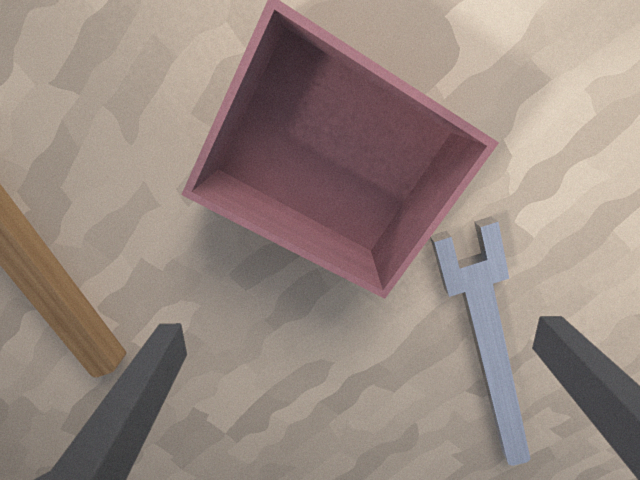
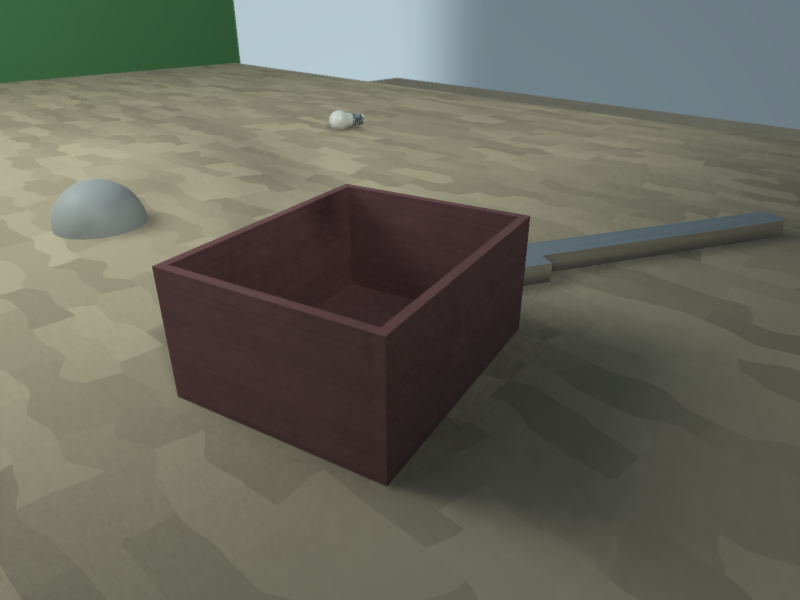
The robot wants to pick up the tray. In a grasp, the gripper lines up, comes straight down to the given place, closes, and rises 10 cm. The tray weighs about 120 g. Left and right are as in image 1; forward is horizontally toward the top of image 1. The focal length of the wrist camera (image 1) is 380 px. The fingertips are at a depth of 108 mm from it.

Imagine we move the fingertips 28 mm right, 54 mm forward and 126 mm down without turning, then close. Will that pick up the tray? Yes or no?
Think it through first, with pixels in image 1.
Open fingertips: [298, 111] and [485, 106]
Their height above the table: 28 mm
Way in: clear.
The fingers overlap it by 29 mm from their tips.
Width at the pads: 24 mm
Once gripped, the pads press on it head-on.
Weight: about 120 g
Center of mass: [333, 156], 56 mm horizontally from the middle of where it's gripped
The pads can hold that.
Answer: Yes

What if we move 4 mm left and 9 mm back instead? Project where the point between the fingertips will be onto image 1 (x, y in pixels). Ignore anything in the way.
[343, 362]

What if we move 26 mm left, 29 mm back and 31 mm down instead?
[282, 349]

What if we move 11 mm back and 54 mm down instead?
[346, 279]

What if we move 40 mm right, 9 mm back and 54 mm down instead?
[441, 276]

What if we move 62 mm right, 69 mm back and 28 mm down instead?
[492, 430]

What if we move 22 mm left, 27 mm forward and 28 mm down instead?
[287, 214]

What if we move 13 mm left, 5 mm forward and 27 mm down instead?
[314, 276]

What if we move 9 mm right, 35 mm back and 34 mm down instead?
[369, 357]
